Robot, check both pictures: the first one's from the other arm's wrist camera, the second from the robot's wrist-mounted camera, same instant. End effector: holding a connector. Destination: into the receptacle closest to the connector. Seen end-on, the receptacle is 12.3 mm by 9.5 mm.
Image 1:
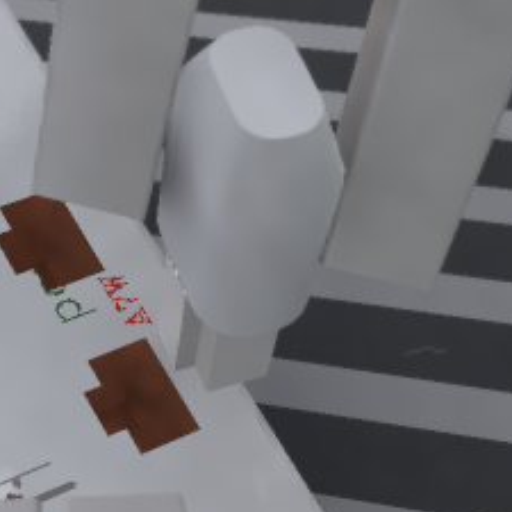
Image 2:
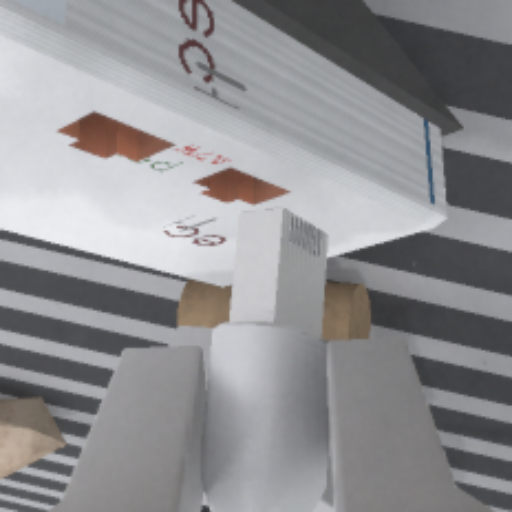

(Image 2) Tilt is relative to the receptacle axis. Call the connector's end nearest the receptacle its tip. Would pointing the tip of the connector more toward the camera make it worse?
Yes
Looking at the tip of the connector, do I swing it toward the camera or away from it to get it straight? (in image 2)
Away
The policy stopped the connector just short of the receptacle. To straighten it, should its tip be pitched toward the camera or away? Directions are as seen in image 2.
Its tip should be pitched away from the camera.
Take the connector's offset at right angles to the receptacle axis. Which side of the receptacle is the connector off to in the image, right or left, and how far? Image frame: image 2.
Right, 5.5 mm
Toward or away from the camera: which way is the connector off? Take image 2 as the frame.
Toward the camera
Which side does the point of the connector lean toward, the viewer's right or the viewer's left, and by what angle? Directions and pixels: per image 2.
The viewer's right, 6°
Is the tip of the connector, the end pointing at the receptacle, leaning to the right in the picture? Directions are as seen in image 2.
Yes
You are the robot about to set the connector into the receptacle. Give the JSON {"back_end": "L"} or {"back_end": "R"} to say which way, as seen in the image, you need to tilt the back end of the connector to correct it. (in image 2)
{"back_end": "R"}
